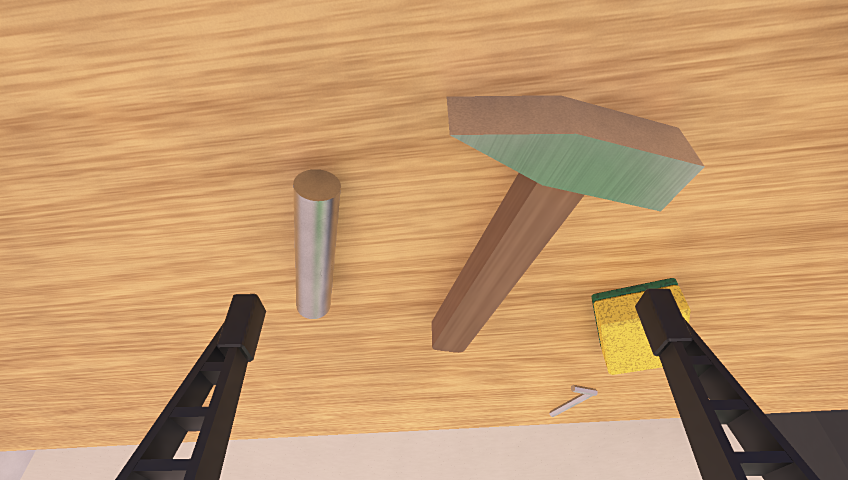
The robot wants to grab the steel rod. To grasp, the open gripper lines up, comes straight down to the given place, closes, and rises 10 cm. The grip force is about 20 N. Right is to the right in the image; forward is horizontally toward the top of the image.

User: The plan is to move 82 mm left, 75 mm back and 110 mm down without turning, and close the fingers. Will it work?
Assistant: No

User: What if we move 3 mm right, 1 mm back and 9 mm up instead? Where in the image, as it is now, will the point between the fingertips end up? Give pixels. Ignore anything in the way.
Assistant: (465, 330)

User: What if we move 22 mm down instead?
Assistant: (447, 236)

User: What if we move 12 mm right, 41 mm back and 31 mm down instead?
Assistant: (473, 291)
